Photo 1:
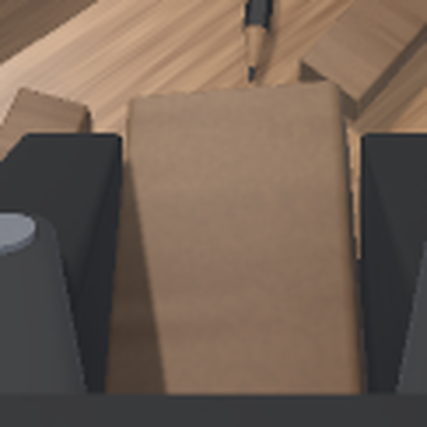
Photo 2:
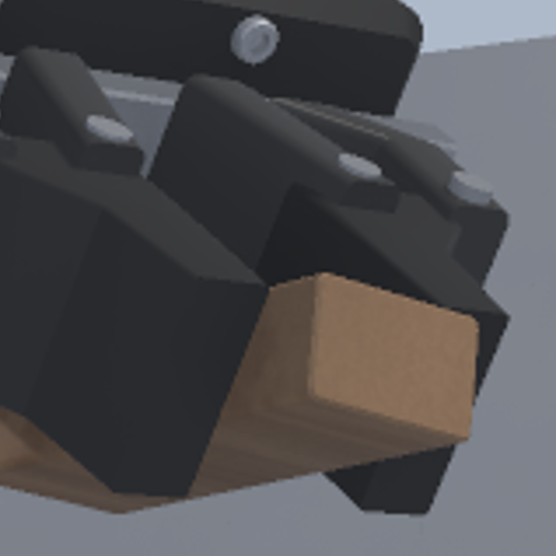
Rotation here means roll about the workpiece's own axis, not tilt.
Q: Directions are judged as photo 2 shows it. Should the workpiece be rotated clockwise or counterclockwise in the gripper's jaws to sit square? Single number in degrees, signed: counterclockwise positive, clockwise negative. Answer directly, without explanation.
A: 8.3
